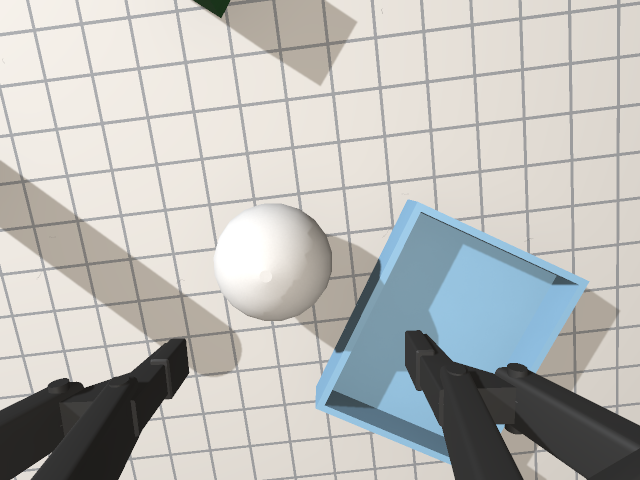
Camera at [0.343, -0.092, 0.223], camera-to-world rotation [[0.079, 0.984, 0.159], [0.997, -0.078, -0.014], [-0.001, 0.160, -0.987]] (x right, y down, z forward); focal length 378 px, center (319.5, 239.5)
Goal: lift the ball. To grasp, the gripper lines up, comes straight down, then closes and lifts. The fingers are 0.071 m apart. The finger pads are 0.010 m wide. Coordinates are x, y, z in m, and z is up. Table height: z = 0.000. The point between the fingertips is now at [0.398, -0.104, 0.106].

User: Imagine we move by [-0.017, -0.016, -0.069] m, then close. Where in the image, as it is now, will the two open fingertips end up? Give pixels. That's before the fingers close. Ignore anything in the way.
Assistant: [198, 262] and [339, 257]

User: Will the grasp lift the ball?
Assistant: Yes.
